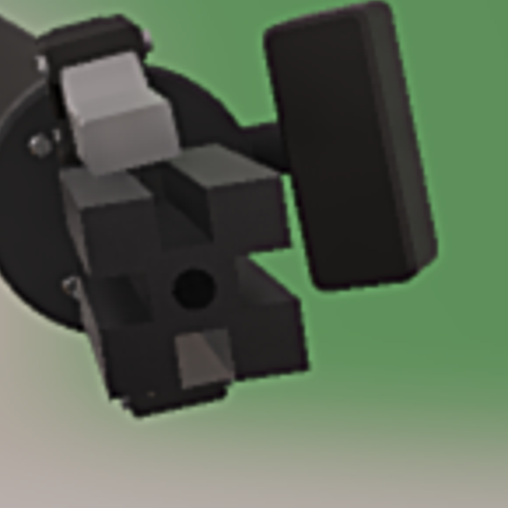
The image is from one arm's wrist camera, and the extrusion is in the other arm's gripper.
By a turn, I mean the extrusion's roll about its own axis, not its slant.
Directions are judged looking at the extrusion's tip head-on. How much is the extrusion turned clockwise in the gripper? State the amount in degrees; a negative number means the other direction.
5
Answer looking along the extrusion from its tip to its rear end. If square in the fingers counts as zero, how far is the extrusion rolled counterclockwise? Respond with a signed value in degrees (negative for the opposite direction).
-5
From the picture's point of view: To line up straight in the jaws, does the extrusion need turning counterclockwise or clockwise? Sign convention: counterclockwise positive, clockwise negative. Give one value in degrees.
5
